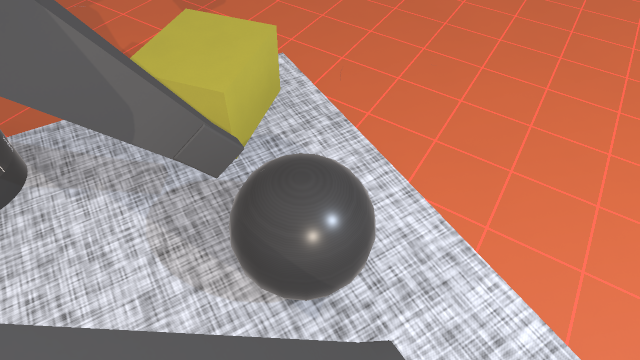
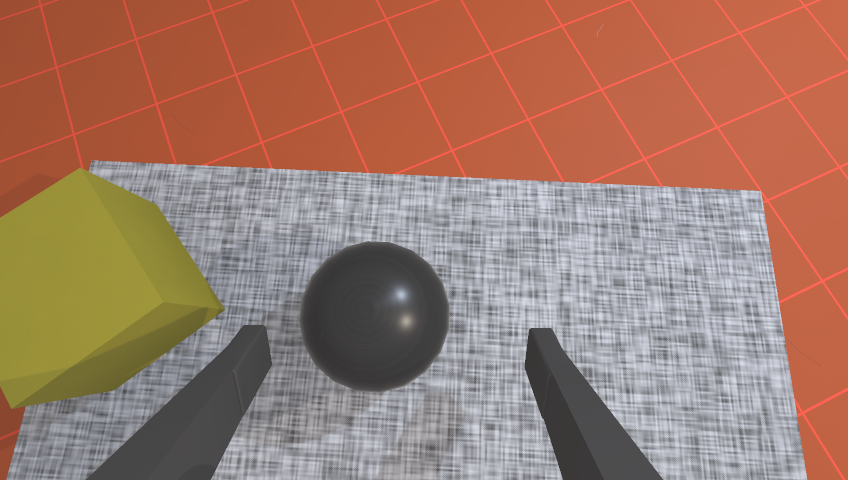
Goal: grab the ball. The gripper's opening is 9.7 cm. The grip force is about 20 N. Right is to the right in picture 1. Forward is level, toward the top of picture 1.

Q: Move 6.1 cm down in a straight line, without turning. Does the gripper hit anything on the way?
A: Yes
